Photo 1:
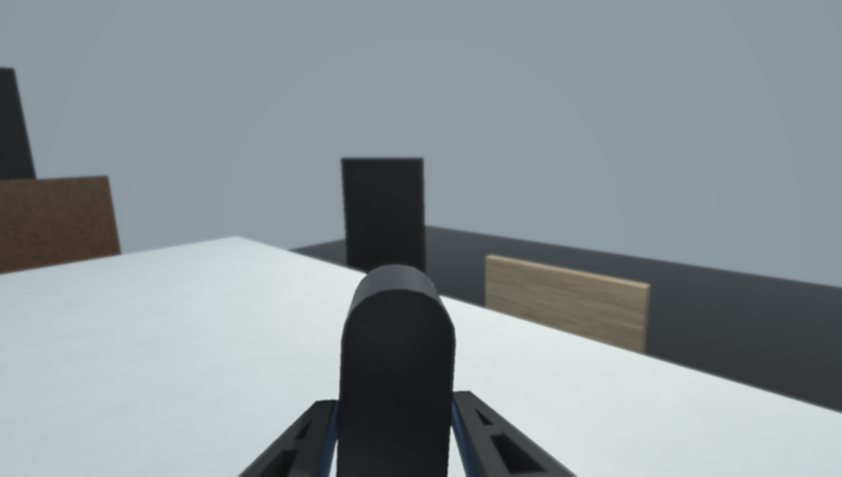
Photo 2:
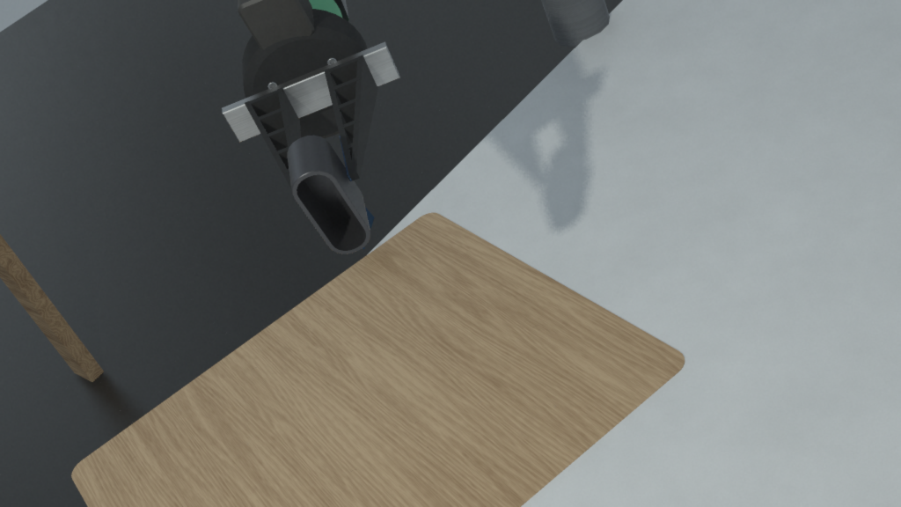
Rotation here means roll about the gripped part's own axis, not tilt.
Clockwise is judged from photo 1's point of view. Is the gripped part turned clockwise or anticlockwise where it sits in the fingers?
Clockwise
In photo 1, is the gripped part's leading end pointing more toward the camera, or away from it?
Away
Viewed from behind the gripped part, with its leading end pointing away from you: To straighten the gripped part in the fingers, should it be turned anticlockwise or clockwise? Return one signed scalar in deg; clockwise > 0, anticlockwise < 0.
-5
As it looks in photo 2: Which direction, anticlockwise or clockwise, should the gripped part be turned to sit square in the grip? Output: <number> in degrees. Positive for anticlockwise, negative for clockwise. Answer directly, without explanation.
-5
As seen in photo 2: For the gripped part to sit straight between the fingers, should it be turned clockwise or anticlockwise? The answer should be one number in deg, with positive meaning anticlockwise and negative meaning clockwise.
-5
